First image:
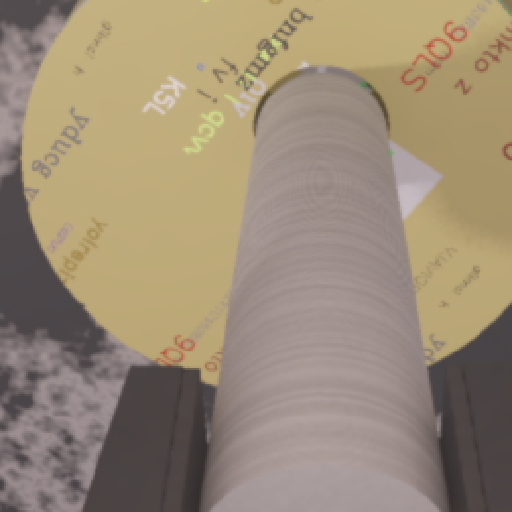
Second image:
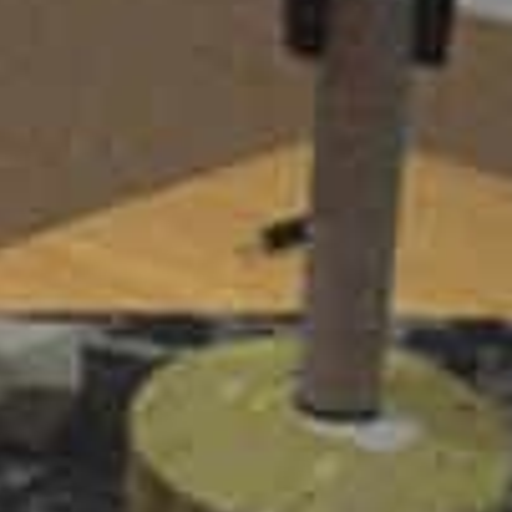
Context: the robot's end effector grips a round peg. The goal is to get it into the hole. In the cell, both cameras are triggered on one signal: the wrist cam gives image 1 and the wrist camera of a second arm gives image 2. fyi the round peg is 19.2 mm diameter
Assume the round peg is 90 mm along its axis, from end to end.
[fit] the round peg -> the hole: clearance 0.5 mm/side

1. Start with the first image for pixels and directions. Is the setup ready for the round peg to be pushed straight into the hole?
No. Tilt the round peg's rear end 7° away from the viewer, pivoting on its leading end. Move the round peg 0.5 mm toward the viewer. Then push it straight in.
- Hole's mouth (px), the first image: (321, 128)
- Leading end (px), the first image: (321, 135)
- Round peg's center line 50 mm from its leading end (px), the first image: (322, 302)
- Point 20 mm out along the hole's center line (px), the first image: (322, 196)
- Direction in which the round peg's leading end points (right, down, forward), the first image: [0.00, -0.35, 0.94]
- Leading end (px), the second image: (338, 397)
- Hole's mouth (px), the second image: (337, 400)
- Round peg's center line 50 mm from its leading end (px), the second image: (356, 176)
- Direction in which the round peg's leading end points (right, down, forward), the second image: [-0.01, 0.88, 0.48]
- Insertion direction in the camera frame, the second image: [-0.02, 0.82, 0.58]
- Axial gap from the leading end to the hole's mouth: 1.3 mm
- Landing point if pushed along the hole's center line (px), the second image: (337, 402)
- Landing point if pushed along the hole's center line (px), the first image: (321, 131)

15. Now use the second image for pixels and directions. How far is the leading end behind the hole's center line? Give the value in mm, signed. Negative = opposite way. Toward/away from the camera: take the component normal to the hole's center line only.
-0.5
